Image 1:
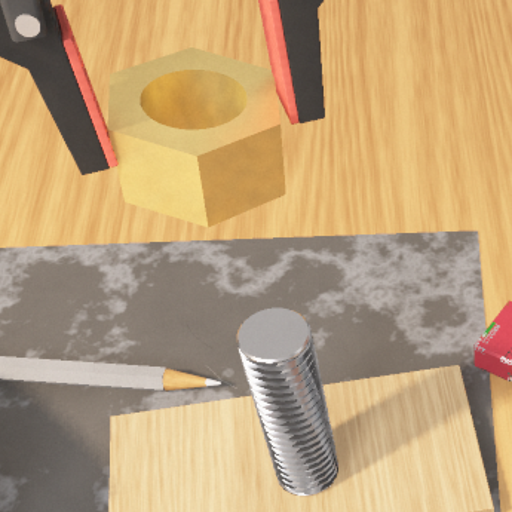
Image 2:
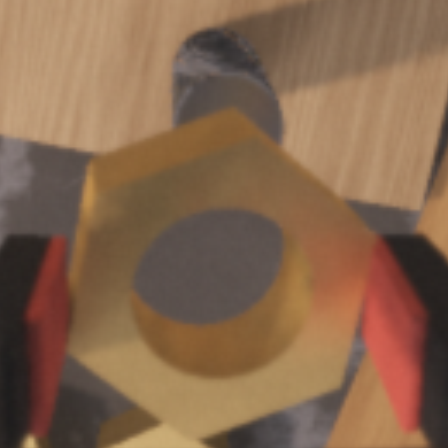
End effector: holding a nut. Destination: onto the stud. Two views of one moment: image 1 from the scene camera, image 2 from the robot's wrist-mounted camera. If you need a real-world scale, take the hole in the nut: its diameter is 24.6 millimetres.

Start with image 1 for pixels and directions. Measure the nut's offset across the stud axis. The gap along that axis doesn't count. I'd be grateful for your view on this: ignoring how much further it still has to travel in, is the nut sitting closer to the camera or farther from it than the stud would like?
closer
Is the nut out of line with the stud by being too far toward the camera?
Yes
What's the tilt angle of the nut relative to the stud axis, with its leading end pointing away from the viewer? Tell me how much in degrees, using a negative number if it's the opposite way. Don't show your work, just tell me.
-1
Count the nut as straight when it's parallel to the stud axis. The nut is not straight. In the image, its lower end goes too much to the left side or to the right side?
left
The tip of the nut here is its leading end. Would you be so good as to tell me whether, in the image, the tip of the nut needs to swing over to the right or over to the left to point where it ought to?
It needs to swing 6° over to the right.
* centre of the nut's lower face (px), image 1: (205, 171)
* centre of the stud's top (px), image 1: (273, 333)
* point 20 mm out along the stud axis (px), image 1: (261, 287)
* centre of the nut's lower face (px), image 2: (203, 249)
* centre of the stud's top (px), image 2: (228, 127)
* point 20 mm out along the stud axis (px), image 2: (233, 149)
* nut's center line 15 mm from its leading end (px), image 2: (217, 282)
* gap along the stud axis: 67.5 mm
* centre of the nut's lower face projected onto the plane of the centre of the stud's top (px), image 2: (195, 148)
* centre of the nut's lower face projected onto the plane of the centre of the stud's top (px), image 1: (255, 349)
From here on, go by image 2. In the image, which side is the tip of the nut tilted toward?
Left
